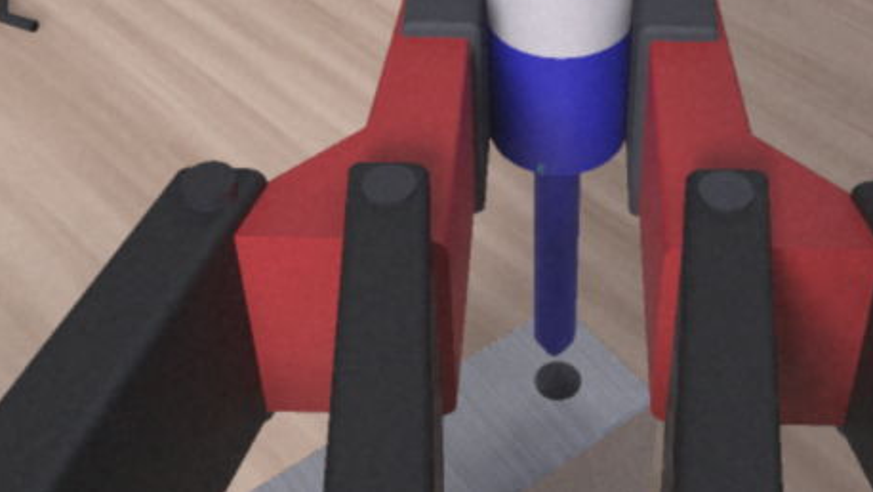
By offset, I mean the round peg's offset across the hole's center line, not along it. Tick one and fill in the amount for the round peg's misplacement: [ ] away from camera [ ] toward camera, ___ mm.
Toward camera, 1.5 mm
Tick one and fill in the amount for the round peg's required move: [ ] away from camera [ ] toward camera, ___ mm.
Away from camera, 1.5 mm
